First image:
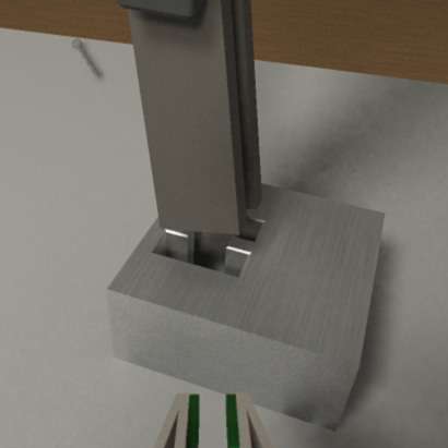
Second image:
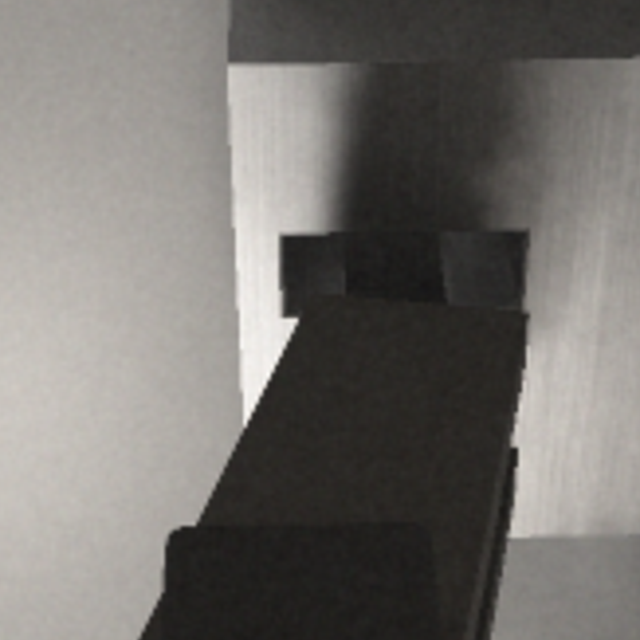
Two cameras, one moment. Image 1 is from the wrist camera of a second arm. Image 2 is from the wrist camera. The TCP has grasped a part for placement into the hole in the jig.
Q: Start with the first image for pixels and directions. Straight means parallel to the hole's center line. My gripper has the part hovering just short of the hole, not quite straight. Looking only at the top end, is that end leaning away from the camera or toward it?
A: Away from the camera.

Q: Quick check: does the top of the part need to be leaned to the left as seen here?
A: No.

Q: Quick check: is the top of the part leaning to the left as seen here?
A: Yes.

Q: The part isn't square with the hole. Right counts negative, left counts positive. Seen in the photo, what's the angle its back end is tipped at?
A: 9°

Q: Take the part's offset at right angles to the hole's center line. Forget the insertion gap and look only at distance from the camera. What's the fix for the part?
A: Move it away from the camera.
